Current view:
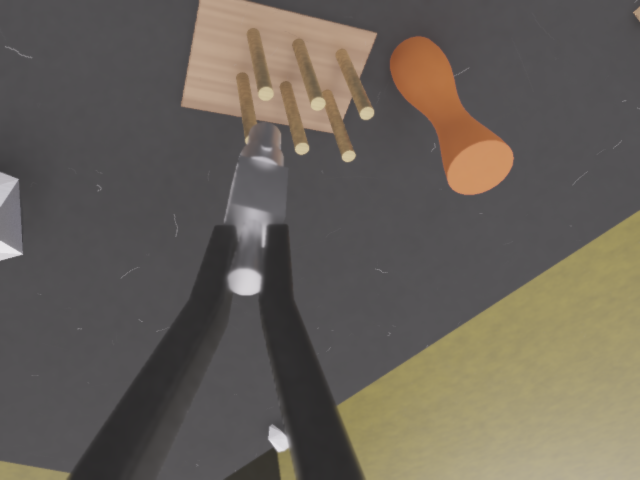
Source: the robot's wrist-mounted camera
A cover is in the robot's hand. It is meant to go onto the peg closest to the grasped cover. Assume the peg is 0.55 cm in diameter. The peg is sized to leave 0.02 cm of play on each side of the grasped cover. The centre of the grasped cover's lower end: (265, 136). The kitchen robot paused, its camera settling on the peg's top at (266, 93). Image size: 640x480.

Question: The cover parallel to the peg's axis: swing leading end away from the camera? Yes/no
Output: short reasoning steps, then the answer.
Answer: Leading end at (265, 136)
50 mm back along its center line: (252, 231)
If it were straight, that would be at (286, 246)
The difference has a component of 19.1 px toward the camera
At about 2.76 px/mm, that's 19.1 / 2.76 = 6.9 mm
Its back end leans asin(6.9 / 50) = 8° that way, so its leading end points away from the camera
Answer: no

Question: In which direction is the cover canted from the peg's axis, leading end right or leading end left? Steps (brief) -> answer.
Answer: Leading end at (265, 136)
50 mm back along its center line: (252, 231)
If it were straight, that would be at (286, 246)
The difference has a component of 29.9 px left
At about 3.92 px/mm, that's 29.9 / 3.92 = 7.6 mm
Its back end leans asin(7.6 / 50) = 9° that way, so its leading end points right
Answer: right

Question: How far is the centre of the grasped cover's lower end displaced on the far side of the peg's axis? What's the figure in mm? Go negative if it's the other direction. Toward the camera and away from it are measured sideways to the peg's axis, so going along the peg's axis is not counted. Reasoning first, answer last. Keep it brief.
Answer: Leading end at (265, 136), peg at (266, 93)
Gap along the axis ≈ 28.1 mm
Pushed straight on, it lands at (256, 91)
Its miss has a component of 4.6 px toward the camera
Scale that way ≈ 2.49 px/mm
Offset = 4.6 / 2.49 = 1.8 mm
Answer: -1.8
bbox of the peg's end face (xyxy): [258, 87, 273, 100]
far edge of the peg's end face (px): (267, 100)
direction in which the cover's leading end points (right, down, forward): [0.00, -0.62, 0.79]
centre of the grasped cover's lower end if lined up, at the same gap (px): (275, 139)
